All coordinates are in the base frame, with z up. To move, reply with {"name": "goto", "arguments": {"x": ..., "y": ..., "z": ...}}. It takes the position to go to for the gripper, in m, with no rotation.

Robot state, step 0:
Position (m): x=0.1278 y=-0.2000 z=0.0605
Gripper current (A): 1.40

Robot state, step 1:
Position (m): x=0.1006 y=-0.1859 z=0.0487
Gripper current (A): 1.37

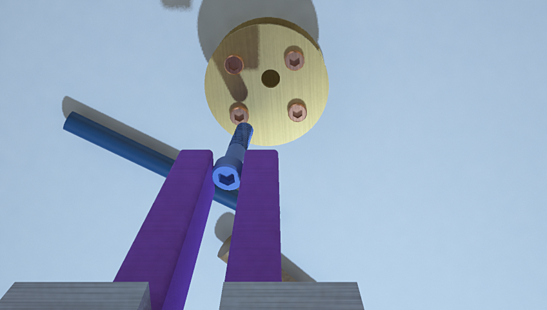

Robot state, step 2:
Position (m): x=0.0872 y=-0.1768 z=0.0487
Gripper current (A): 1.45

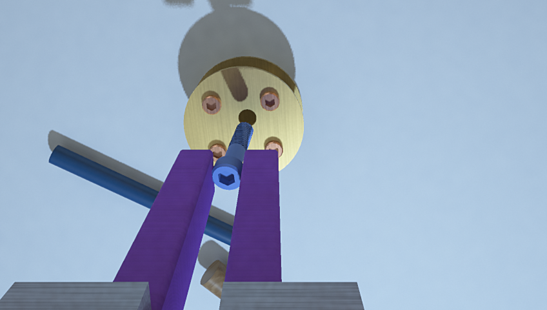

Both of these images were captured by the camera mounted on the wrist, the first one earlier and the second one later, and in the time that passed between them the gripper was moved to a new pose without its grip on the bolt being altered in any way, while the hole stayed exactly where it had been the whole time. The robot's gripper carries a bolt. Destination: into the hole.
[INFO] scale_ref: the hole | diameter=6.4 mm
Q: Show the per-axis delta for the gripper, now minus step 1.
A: x=-0.0134 y=0.0091 z=0.0000
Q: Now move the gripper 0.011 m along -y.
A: {"name": "goto", "arguments": {"x": 0.0872, "y": -0.1878, "z": 0.0487}}
